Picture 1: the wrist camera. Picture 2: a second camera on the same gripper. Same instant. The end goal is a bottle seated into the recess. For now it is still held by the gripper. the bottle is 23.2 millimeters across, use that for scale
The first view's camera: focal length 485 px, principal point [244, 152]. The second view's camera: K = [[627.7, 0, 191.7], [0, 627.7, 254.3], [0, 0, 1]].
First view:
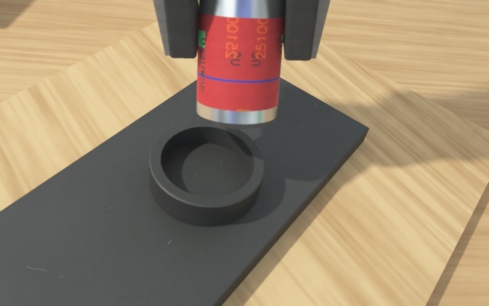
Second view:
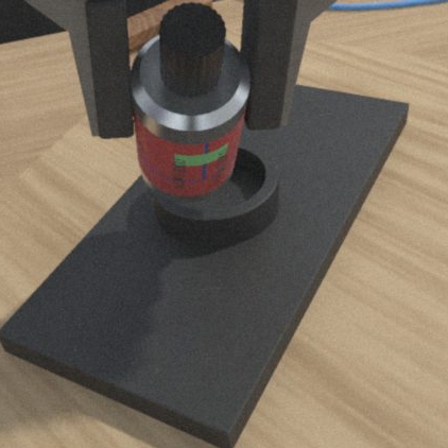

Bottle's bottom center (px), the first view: [236, 119]
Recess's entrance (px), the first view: [208, 159]
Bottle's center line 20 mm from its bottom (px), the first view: [240, 49]
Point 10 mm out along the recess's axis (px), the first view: [211, 135]
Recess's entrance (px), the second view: [213, 175]
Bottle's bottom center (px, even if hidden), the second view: [186, 162]
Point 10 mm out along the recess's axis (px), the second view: [210, 144]
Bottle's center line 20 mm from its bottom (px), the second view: [188, 118]
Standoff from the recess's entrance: 10.9 mm
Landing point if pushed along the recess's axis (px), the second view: [191, 196]
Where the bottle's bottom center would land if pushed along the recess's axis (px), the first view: [231, 144]
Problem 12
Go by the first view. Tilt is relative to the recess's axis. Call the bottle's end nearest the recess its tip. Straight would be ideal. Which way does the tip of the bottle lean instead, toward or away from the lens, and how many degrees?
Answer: Toward the lens, 26.7°
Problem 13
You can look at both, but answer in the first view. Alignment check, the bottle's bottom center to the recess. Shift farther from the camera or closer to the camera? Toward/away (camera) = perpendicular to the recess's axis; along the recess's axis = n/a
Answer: Closer
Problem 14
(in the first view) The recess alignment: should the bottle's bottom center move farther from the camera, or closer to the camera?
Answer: Closer
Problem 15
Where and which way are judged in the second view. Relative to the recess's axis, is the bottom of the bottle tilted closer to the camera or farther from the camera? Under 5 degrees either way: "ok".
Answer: Farther
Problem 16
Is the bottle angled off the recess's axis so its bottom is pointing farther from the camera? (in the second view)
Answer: Yes
